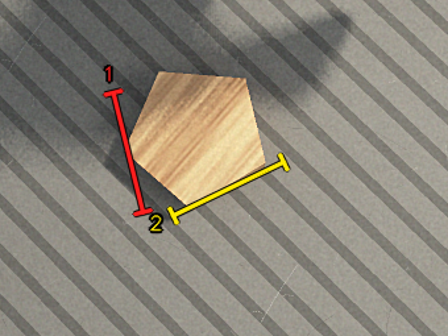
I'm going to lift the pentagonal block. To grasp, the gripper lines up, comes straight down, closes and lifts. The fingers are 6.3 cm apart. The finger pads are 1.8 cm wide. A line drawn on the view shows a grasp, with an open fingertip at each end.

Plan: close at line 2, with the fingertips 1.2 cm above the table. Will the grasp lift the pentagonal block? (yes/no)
yes
